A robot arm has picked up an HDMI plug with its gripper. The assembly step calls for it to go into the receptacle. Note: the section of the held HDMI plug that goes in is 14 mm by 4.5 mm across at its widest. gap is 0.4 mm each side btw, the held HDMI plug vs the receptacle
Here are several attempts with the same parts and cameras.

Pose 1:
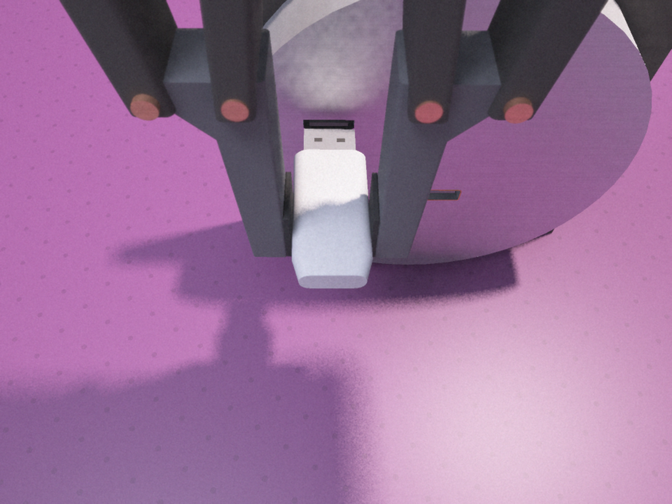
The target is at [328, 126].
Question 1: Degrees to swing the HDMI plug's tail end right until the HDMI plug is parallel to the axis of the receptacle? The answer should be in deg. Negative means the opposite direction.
-2

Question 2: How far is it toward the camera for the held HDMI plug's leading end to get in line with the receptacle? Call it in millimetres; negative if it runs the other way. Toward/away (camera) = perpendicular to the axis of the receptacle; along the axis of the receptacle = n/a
-2.5

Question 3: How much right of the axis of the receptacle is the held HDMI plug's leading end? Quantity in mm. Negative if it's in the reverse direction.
+0.1

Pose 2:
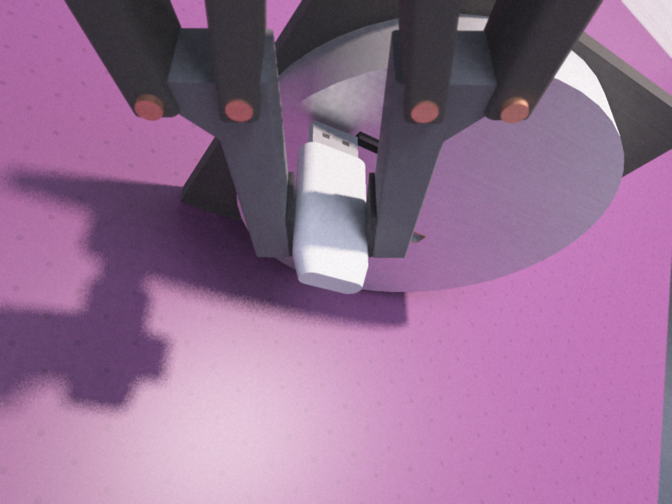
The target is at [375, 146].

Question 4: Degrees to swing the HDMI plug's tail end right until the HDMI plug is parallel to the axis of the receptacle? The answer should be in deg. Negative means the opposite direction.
0

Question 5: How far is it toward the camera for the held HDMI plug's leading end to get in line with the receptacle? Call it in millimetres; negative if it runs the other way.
-7.4

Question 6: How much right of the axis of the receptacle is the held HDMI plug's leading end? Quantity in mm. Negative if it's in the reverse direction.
-12.4
